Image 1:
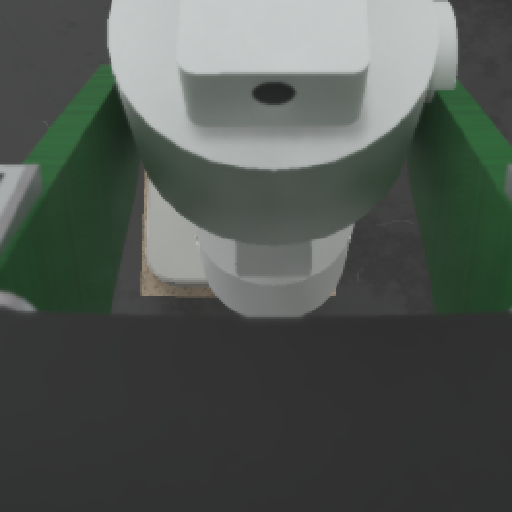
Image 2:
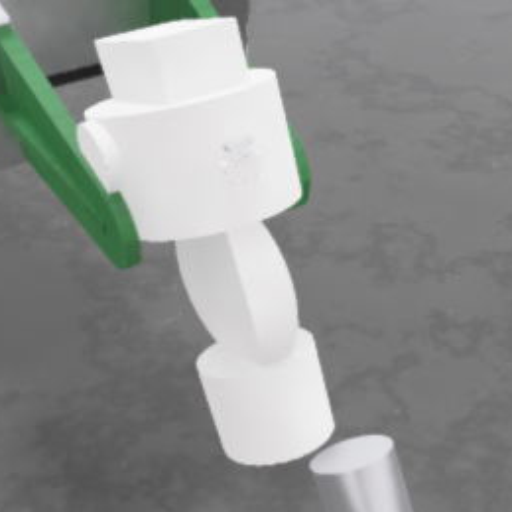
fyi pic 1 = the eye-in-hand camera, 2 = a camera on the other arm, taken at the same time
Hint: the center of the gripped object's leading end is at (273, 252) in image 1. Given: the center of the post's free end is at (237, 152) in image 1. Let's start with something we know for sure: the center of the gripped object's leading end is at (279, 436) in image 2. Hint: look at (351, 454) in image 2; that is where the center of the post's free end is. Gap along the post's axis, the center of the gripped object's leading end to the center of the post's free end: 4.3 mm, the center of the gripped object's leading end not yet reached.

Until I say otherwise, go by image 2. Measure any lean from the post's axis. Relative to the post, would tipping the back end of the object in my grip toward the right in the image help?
No

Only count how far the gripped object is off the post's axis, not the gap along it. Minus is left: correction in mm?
16.0 mm

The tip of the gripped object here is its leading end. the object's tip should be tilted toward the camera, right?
yes

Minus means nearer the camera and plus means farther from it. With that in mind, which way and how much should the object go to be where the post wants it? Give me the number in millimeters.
-17.6 mm

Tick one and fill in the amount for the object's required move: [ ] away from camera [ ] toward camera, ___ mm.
Toward camera, 17.6 mm

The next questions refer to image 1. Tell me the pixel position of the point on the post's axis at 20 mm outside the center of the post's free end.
(233, 120)

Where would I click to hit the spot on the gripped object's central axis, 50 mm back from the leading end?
(273, 137)

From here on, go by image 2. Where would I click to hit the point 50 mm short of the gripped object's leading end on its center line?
(223, 241)

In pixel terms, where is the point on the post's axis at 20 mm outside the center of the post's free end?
(327, 377)

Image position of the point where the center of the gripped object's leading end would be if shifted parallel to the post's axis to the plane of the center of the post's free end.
(284, 451)

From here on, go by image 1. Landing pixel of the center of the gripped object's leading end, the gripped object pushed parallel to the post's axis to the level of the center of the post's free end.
(273, 256)

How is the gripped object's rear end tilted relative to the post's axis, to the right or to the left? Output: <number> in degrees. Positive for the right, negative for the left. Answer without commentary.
0

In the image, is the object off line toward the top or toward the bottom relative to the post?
Toward the bottom

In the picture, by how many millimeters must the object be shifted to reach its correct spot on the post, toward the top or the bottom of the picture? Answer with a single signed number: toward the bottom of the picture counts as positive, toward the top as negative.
-22.6 mm
